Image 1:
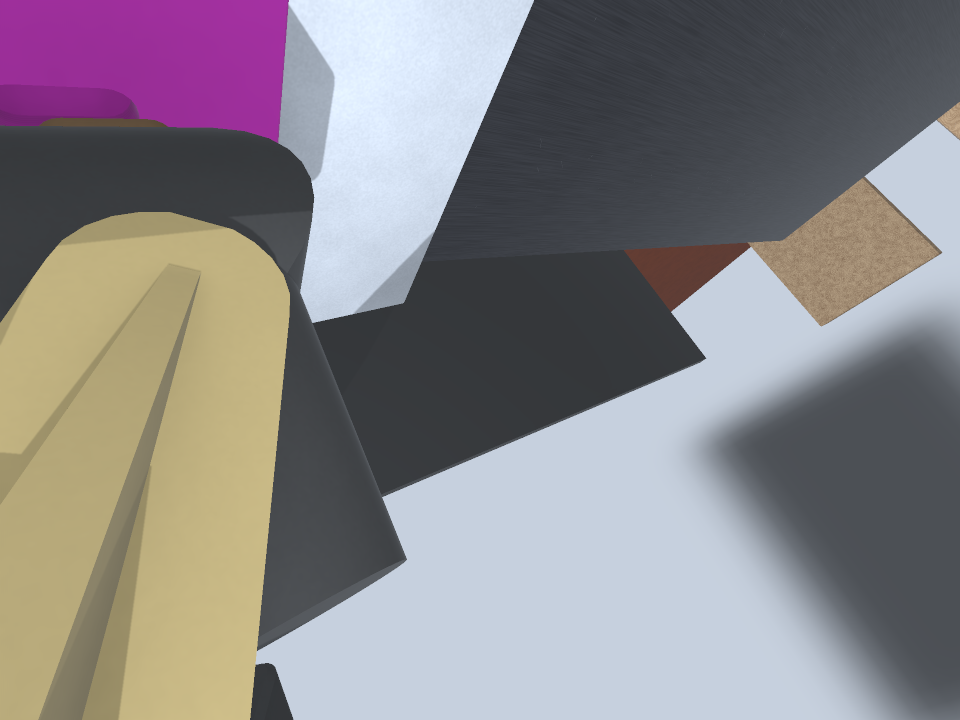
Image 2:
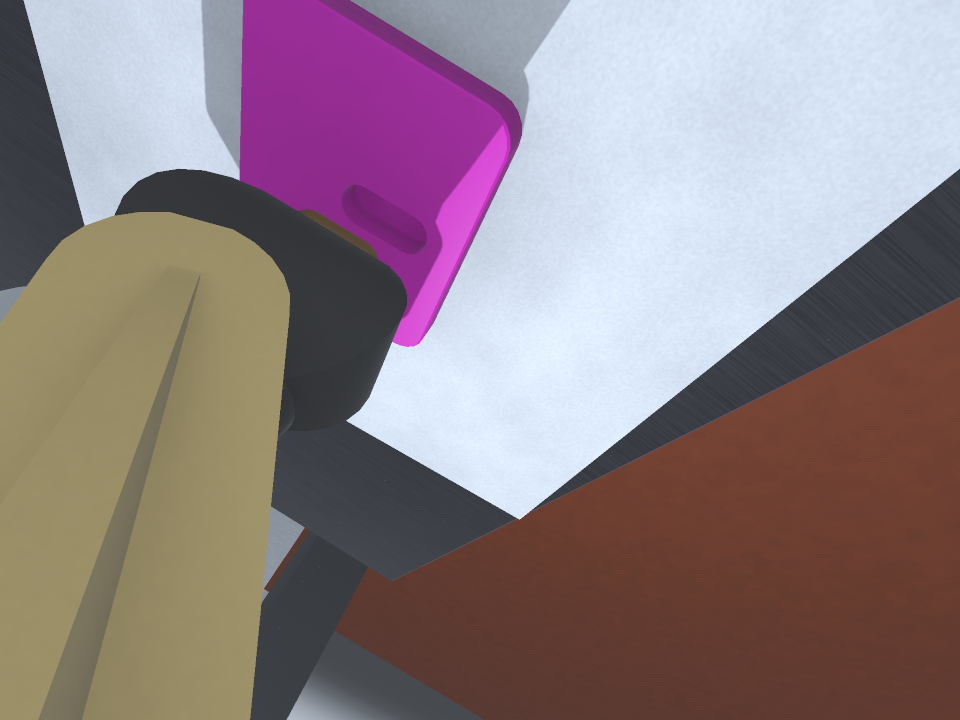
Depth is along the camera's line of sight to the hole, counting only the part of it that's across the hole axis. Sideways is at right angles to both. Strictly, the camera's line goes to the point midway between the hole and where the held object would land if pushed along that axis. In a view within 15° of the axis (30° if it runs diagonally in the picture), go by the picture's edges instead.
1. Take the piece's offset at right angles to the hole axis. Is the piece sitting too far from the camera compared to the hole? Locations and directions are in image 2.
Yes
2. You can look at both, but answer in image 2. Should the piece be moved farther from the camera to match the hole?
No
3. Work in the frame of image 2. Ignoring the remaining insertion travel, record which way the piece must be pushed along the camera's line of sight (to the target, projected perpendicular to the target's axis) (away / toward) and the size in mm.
Toward, 4.3 mm
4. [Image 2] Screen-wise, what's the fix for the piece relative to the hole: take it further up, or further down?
Take it further down on the screen.
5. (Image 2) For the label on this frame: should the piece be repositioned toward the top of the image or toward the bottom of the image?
Bottom
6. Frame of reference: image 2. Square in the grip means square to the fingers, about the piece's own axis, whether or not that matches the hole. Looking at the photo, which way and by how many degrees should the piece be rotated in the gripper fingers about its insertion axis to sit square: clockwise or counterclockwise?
clockwise, 5°
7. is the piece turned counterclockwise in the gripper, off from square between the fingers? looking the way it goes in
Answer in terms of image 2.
yes
